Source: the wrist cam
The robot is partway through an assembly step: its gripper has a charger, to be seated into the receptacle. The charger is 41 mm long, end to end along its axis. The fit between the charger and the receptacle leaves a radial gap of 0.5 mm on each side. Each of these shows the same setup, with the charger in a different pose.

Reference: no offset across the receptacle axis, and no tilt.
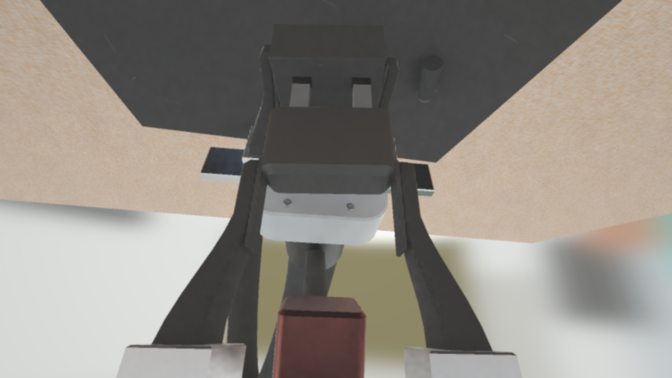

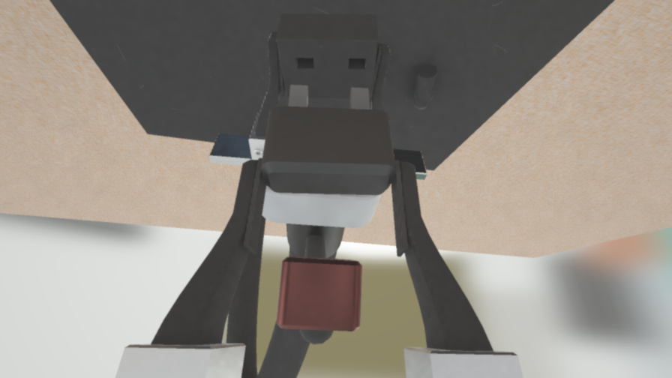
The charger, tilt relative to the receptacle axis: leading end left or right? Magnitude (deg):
Left, 1°
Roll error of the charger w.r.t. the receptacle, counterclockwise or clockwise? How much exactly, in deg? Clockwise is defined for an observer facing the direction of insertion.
Clockwise, 3°
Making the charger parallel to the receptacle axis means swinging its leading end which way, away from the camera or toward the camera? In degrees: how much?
Away, 1°
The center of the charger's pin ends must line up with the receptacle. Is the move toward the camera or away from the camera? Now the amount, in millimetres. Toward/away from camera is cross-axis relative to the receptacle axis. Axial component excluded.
Away, 4.0 mm
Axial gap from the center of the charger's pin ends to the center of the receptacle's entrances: 20.8 mm

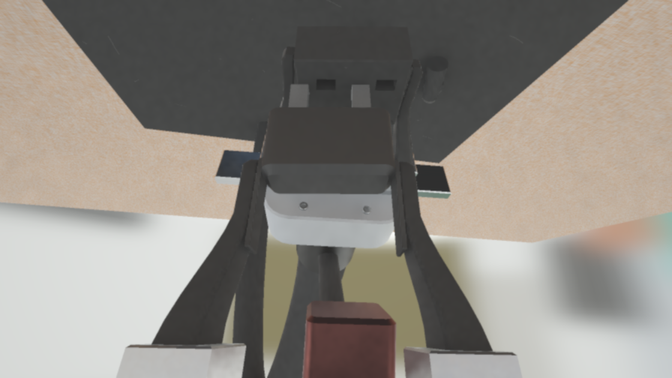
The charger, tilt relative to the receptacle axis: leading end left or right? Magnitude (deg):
0°
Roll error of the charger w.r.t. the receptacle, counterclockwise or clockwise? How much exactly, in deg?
0°
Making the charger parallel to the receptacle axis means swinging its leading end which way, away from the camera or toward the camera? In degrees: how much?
0°
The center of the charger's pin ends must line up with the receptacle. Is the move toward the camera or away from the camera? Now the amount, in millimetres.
Toward, 0.6 mm
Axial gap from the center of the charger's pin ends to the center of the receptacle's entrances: 0.7 mm

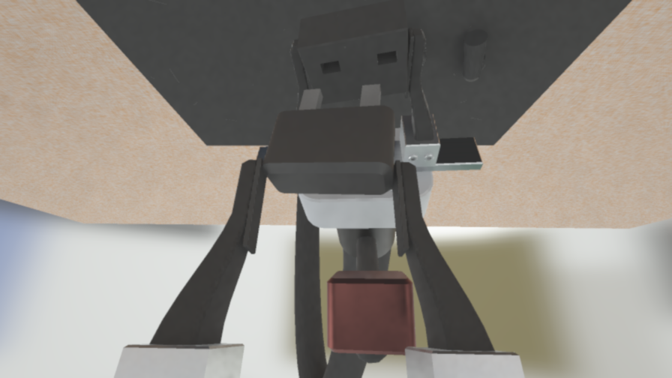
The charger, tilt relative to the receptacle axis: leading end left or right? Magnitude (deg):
Right, 6°
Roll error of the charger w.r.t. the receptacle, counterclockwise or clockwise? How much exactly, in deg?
0°
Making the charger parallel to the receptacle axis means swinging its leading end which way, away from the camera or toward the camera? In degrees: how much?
Toward, 2°
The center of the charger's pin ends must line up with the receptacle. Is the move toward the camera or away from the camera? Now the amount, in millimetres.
Toward, 1.4 mm
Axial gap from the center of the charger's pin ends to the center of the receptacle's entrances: 13.0 mm

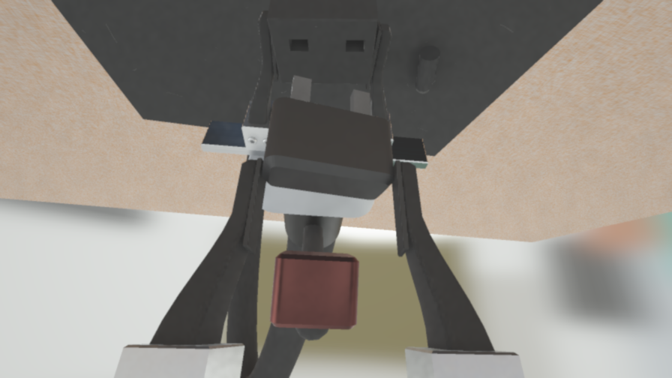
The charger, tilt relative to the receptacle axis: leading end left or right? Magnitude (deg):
0°
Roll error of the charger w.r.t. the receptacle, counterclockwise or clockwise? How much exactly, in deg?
Clockwise, 16°
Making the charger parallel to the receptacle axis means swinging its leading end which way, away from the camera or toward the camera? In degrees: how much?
0°
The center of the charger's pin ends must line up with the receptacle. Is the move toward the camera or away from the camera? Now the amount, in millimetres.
Toward, 2.7 mm
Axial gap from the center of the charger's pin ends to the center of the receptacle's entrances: 19.5 mm

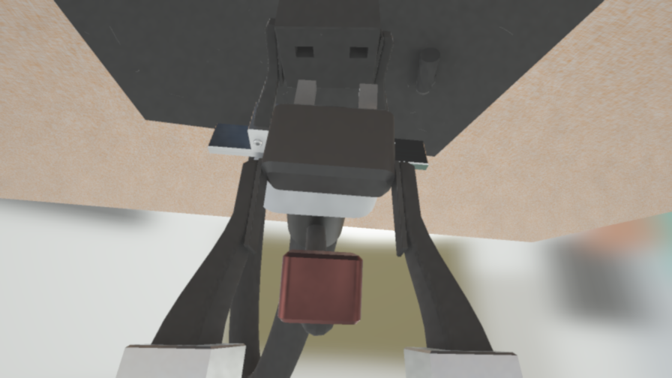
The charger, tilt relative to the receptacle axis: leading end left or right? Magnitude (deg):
Right, 4°
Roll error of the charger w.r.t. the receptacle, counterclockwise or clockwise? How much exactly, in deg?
0°
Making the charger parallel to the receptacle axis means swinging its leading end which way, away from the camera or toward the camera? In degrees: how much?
Away, 2°
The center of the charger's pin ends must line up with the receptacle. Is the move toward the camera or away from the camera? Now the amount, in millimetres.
Away, 2.5 mm
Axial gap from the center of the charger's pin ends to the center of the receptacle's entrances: 21.2 mm

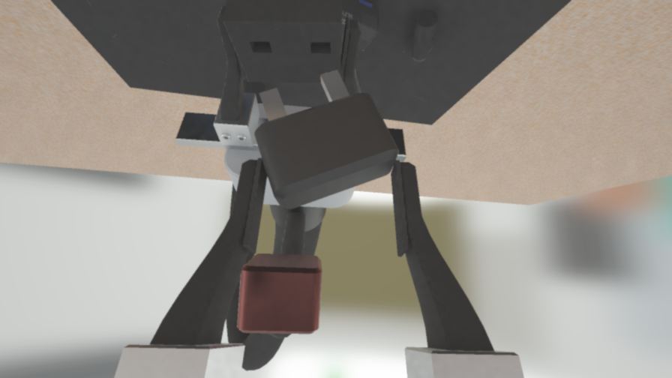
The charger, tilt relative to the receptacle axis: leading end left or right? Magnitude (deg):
Left, 21°
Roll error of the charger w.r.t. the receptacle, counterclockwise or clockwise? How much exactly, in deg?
0°
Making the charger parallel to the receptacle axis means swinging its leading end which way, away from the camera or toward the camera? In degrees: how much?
Toward, 5°
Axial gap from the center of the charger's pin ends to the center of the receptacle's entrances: 16.1 mm

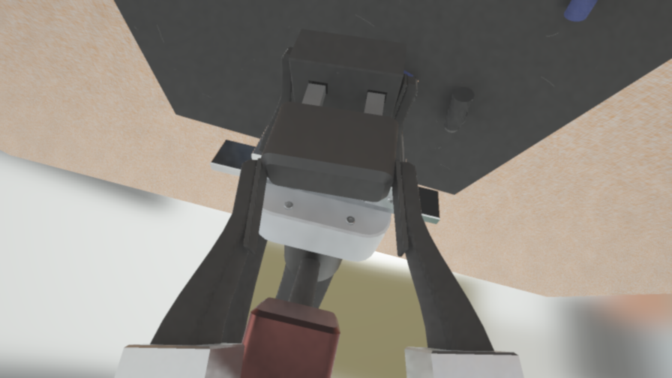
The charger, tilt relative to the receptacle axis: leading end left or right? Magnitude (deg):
Left, 1°
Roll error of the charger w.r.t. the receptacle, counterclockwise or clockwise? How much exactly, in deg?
0°
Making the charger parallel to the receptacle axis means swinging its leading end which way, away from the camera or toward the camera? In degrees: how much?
0°
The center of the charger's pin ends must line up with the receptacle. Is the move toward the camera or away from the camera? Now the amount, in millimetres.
Toward, 0.1 mm
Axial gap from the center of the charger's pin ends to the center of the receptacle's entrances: 0.3 mm
